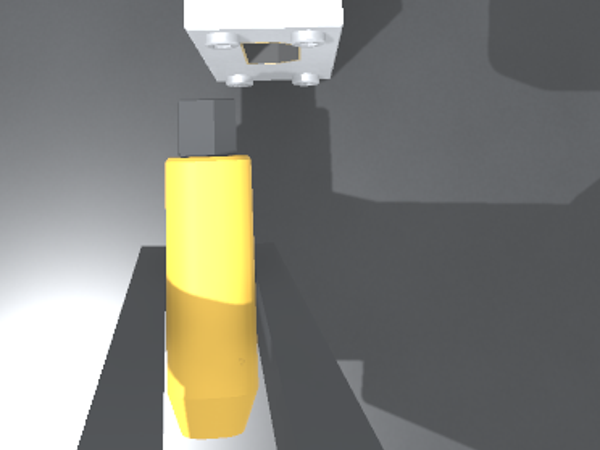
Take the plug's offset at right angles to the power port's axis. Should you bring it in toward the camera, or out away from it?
Out away from it
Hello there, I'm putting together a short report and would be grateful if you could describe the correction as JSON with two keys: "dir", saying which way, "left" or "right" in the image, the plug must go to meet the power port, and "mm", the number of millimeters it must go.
{"dir": "right", "mm": 12}
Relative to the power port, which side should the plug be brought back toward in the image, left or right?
Right
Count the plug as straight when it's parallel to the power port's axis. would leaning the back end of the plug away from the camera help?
no
